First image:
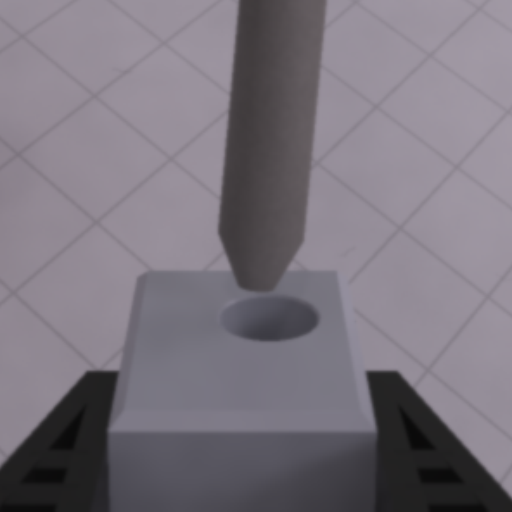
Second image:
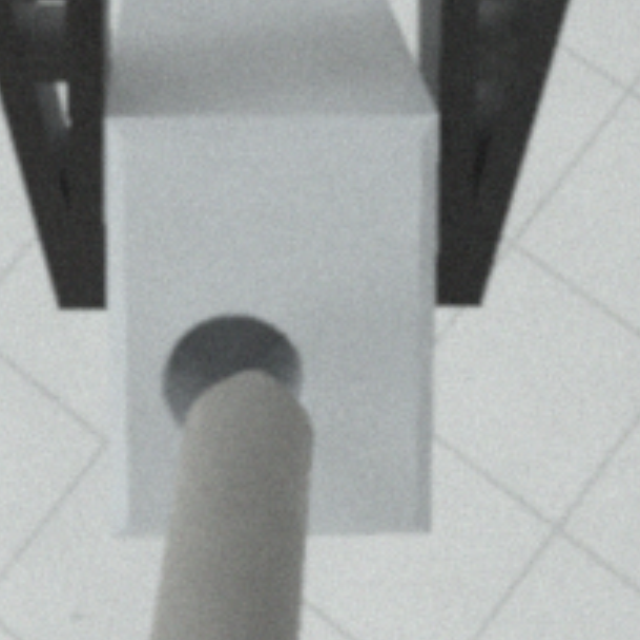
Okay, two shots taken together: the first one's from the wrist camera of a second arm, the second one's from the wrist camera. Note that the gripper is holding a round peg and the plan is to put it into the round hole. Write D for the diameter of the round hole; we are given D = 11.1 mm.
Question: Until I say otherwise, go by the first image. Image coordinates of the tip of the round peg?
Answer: [256, 286]
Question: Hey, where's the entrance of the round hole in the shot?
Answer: [268, 316]
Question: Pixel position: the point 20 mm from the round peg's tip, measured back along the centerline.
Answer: [272, 110]
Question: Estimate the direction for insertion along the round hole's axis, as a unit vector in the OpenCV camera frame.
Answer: [0.00, 0.97, 0.22]
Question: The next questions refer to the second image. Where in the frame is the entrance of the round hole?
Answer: [234, 383]
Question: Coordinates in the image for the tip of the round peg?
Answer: [253, 393]
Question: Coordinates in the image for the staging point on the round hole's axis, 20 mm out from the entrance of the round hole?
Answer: [240, 486]
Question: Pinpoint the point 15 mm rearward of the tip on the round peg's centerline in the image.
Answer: [240, 504]
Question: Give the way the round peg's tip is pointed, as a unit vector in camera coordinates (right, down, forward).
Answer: [0.08, -0.37, 0.93]
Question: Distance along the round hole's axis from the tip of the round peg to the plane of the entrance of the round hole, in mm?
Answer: 4 mm
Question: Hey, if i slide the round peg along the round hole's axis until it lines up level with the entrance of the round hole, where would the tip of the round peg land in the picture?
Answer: [252, 375]
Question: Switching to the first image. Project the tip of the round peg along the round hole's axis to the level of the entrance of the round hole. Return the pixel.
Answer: [256, 319]
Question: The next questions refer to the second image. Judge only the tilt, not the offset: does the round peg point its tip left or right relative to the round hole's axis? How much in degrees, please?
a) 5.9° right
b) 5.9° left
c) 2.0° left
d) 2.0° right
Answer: a
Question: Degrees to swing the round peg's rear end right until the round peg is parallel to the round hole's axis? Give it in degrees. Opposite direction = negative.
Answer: 5.9
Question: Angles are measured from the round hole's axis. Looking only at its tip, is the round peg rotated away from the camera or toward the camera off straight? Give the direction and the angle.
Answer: Toward the camera, 9.6°
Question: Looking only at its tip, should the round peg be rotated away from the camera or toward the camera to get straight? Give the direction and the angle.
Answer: Away from the camera, 9.6°
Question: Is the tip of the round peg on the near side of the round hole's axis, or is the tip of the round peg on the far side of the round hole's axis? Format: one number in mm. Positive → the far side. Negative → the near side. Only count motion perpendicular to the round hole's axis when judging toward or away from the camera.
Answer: -1
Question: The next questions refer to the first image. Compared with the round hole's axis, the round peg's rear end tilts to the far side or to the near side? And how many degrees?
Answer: 10.1° to the far side
